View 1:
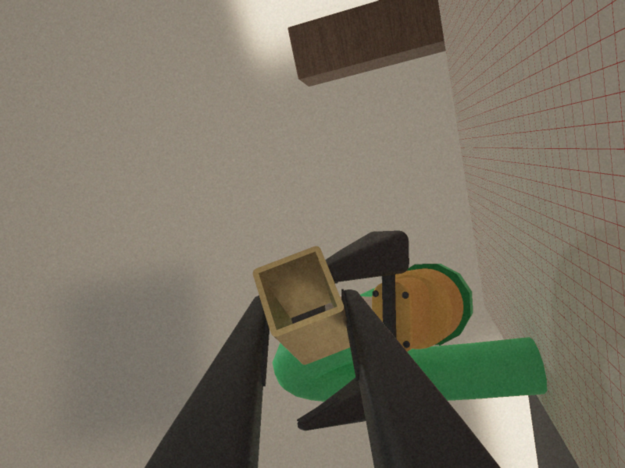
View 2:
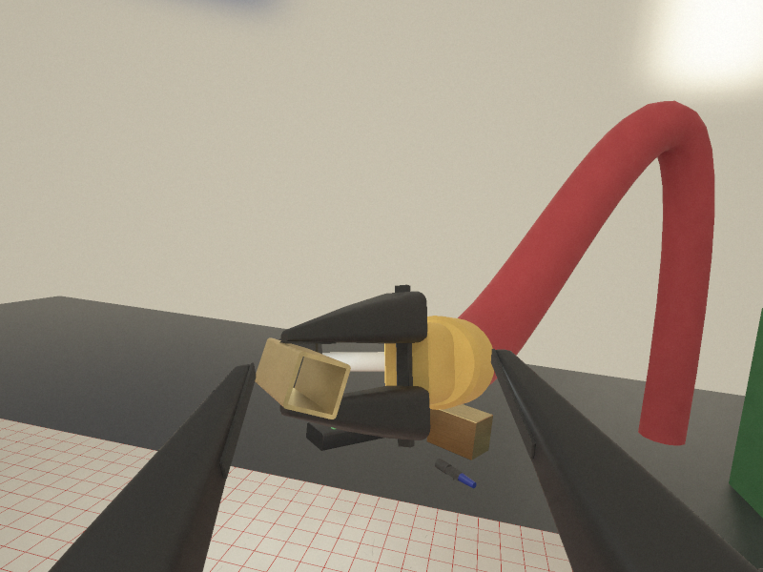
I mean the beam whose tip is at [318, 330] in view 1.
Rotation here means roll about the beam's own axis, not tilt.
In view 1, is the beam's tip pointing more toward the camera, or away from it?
away

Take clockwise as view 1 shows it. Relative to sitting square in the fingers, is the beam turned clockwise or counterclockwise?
counterclockwise

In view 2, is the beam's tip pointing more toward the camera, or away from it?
toward
